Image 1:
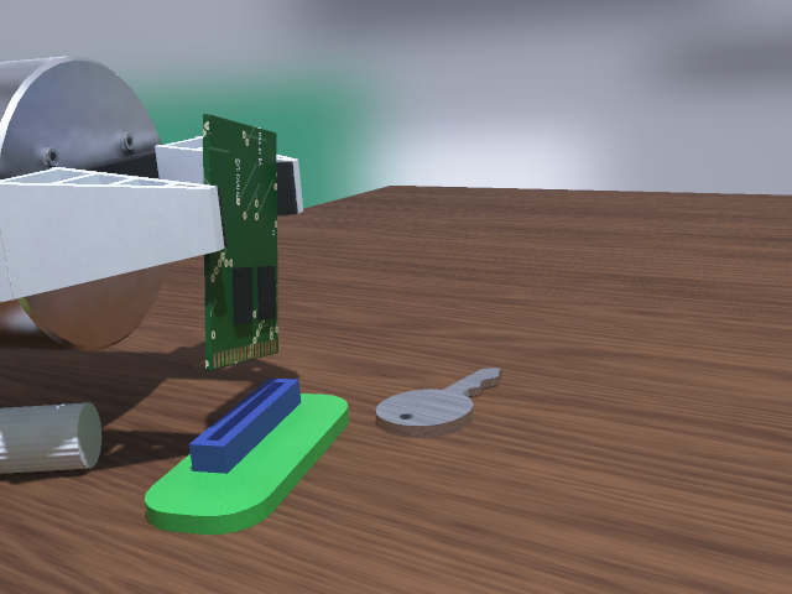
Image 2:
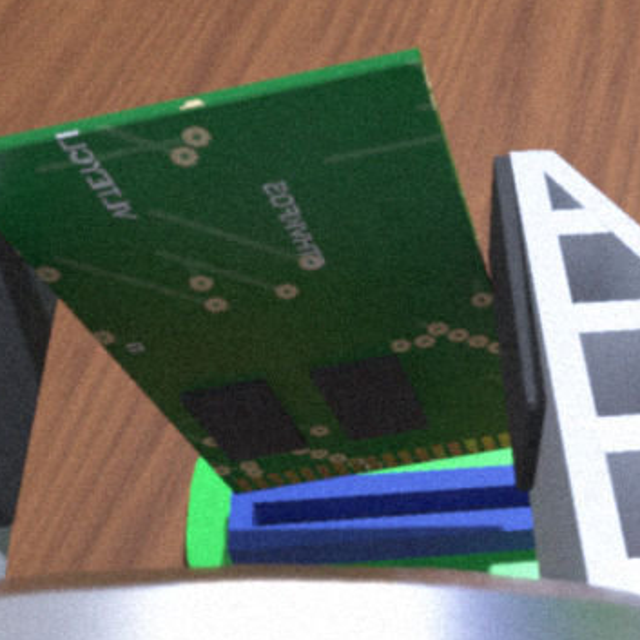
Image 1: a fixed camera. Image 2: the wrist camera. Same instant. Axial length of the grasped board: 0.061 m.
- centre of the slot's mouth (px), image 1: [248, 409]
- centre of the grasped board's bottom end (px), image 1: [244, 361]
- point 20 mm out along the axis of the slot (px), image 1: [239, 335]
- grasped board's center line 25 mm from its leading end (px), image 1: [243, 263]
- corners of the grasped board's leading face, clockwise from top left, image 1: [205, 370], [272, 352], [278, 353], [211, 370]
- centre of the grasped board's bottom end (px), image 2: [385, 464]
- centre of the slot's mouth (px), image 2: [404, 504]
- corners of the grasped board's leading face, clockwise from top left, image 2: [237, 483], [537, 432], [538, 444], [236, 495]
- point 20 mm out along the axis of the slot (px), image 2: [399, 430]
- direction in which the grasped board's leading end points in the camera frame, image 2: [0.20, 0.59, 0.78]
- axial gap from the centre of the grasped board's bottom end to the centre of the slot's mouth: 12.5 mm
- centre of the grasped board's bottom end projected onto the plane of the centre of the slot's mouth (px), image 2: [389, 508]
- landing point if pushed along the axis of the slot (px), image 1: [250, 406]
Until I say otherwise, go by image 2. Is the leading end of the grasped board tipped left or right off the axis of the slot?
right
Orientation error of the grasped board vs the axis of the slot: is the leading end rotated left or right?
right
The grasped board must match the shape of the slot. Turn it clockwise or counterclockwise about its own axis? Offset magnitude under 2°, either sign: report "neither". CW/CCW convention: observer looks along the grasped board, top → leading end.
neither
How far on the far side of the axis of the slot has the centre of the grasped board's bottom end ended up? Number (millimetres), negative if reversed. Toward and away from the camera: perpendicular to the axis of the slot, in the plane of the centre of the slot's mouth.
-0.4
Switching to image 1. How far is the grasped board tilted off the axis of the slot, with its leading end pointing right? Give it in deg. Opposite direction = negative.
-6
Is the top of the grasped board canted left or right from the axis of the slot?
right
